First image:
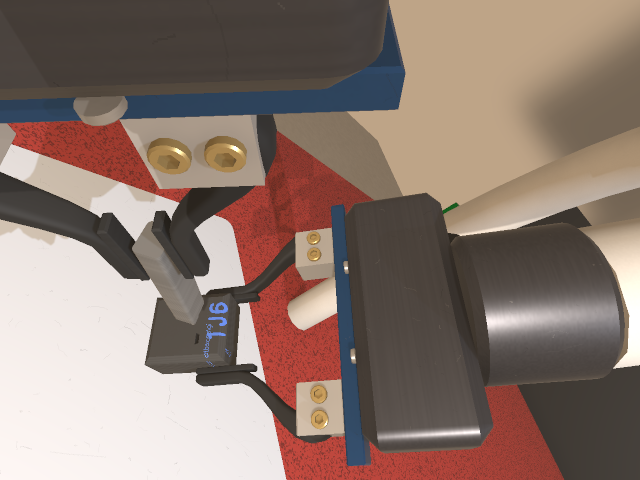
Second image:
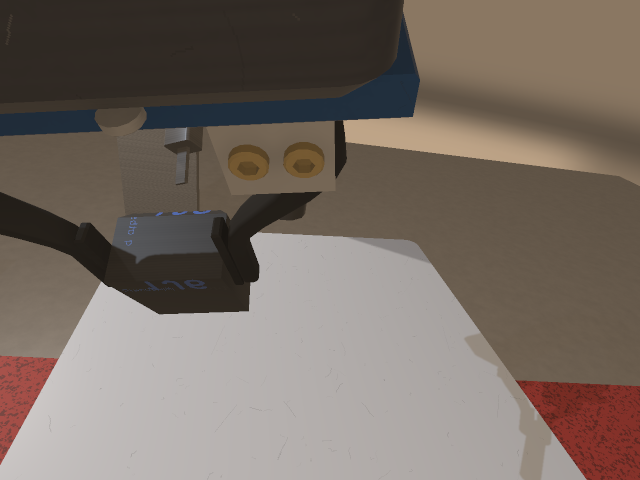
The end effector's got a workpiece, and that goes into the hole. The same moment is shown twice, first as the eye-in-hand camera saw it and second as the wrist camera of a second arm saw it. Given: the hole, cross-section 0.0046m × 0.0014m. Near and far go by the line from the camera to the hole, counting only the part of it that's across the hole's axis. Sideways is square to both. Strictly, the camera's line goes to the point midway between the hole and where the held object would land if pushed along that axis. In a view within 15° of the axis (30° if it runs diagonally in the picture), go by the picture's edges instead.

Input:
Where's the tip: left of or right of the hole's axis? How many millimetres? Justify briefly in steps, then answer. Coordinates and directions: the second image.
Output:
Tip at (180, 183), hole at (169, 227)
Gap along the axis ≈ 11.9 mm
Pushed straight in, it lands at (175, 221)
Its miss has a component of 5.5 px right
Scale that way ≈ 3.94 px/mm
Offset = 5.5 / 3.94 = 1.4 mm
Answer: right, 1.4 mm
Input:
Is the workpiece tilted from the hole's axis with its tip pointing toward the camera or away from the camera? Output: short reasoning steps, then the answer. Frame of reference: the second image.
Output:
Tip at (180, 183)
10 mm back along its center line: (183, 151)
If it were straight, that would be at (185, 154)
The difference has a component of 3.2 px toward the camera
At about 2.03 px/mm, that's 3.2 / 2.03 = 1.6 mm
Its tail end leans asin(1.6 / 10) = 9° that way, so its tip points away from the camera
Answer: away
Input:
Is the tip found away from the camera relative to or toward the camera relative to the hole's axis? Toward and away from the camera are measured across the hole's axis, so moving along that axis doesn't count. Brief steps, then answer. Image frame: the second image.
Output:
The second image: tip at (180, 183), hole at (169, 227)
The first image: tip at (195, 320), hole at (197, 338)
Let g be the gap along the axis, d the offset away from the second image's camera, and s the offset to the right in the second image
s ≈ 1.4 mm
In the second image it looks 12.5 mm out along the axis: 0.91 g - 0.42 d = 12.5
In the first image it looks -4.3 mm across the axis (down is positive): 0.9 d - 0.44 s = -4.3
Solving: g = 11.8 mm, d = -4.1 mm
Answer: toward
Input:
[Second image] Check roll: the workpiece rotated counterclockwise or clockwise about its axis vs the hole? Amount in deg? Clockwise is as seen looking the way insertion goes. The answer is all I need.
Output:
clockwise, 18°
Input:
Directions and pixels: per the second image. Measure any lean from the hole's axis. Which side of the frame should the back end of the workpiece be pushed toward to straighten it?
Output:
Right
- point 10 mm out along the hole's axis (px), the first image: (187, 330)
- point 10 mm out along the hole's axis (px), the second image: (173, 195)
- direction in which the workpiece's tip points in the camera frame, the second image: [0.03, 0.97, -0.25]
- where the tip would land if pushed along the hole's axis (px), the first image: (206, 330)
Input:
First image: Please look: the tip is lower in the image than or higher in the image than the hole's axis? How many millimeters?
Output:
higher, 3.1 mm
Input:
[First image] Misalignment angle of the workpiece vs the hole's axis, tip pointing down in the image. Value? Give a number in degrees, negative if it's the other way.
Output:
0
